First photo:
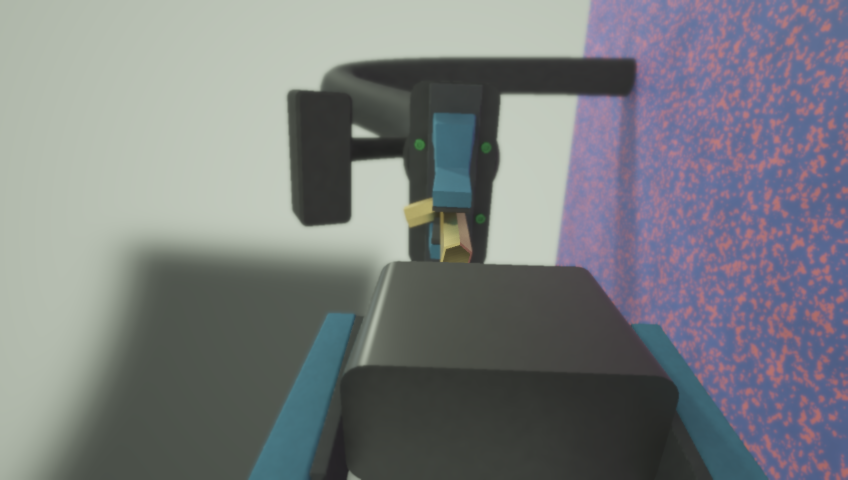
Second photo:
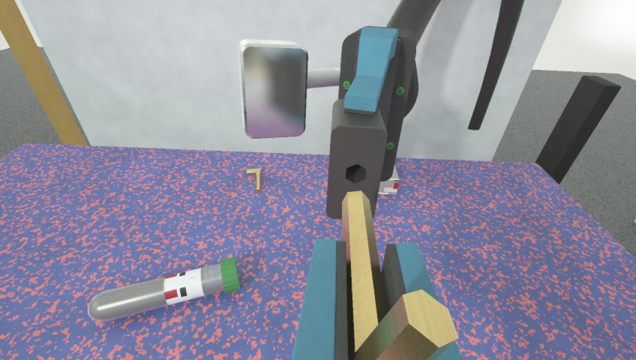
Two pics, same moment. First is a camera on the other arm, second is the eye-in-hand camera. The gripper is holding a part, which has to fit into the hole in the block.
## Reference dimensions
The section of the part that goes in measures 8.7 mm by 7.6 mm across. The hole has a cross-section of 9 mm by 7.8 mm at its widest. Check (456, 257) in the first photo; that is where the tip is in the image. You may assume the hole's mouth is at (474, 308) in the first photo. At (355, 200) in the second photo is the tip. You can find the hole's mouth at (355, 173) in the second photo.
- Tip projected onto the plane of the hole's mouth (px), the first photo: (458, 301)
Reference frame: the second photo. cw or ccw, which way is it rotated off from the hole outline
cw
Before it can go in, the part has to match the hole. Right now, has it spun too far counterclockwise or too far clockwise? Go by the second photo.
clockwise
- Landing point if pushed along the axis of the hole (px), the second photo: (352, 166)
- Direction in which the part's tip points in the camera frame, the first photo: [-0.01, 0.35, -0.94]
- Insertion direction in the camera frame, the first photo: [-0.03, 0.35, -0.94]
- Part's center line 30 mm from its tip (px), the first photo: (452, 221)
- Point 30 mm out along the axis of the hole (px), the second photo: (360, 224)
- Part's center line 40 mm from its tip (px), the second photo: (365, 313)
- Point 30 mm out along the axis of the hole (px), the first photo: (467, 252)
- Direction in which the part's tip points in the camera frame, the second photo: [0.03, -0.50, 0.87]
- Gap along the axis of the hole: 22 mm
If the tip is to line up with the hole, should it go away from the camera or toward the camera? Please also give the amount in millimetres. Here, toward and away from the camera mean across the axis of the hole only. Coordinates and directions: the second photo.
Away, 4 mm
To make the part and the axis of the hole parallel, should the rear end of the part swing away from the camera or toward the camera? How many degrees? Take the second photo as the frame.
Away, 1°
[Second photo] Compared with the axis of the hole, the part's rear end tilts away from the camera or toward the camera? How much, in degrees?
Toward, 1°
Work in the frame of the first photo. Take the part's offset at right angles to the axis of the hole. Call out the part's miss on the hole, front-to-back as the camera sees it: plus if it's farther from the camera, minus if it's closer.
-2 mm
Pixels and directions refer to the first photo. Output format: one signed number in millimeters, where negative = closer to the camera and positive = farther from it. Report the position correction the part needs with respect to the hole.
2
